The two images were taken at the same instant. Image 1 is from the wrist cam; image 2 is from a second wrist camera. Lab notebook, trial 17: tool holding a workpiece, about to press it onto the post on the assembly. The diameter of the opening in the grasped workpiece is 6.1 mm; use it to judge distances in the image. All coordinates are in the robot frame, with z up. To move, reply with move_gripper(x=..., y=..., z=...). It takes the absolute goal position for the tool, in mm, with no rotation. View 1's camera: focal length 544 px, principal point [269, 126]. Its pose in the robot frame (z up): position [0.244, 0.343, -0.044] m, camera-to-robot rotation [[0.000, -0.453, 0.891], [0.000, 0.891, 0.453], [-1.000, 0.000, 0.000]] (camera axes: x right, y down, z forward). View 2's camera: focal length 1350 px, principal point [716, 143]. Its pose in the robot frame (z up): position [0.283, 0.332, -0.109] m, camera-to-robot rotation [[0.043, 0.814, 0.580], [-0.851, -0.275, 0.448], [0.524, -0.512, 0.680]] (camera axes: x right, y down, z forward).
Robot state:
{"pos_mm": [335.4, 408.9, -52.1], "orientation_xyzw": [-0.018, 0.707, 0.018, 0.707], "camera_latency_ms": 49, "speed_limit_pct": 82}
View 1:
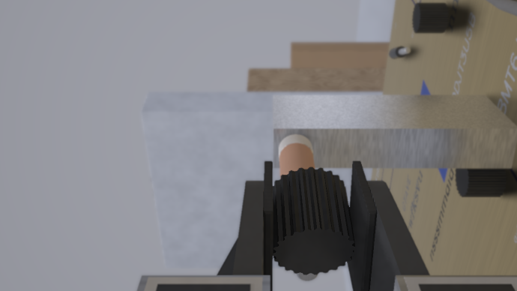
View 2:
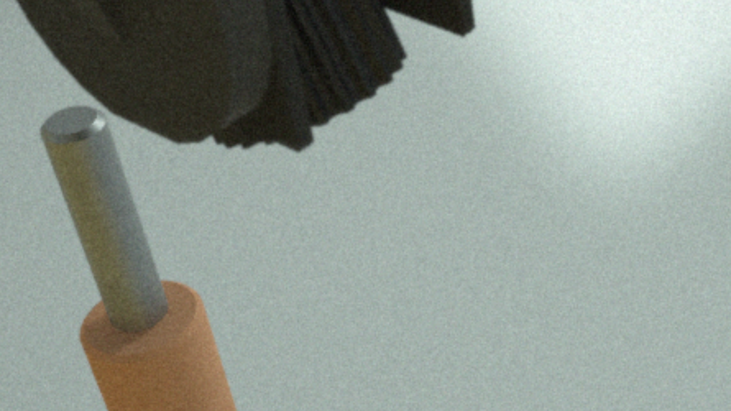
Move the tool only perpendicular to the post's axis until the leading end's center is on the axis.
move_gripper(x=333.7, y=441.4, z=-53.9)
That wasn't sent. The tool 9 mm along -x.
move_gripper(x=326.4, y=408.9, z=-52.1)
